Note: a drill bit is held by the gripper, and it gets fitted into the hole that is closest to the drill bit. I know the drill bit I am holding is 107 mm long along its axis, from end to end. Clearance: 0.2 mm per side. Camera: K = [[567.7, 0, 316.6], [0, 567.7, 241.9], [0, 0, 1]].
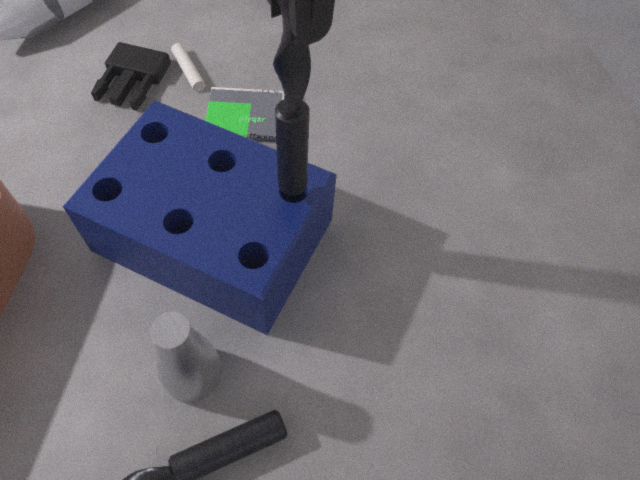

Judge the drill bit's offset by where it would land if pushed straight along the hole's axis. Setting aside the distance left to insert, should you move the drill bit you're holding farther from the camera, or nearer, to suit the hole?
Farther
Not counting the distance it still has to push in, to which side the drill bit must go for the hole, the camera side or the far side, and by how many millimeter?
To the far side, 2 mm.
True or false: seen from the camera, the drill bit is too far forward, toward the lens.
True
